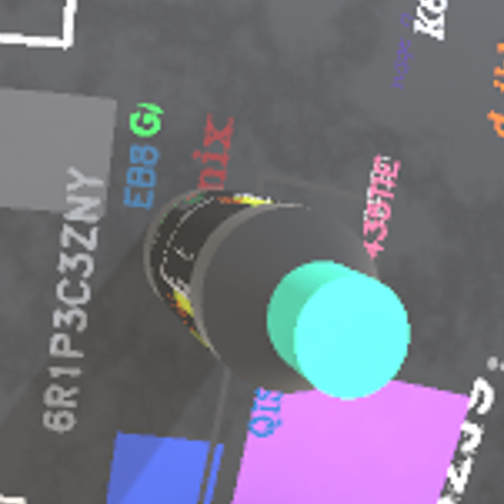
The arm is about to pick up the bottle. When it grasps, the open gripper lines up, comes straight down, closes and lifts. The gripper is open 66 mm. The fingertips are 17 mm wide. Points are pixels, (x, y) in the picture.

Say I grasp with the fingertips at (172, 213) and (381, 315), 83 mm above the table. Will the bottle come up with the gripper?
Yes.
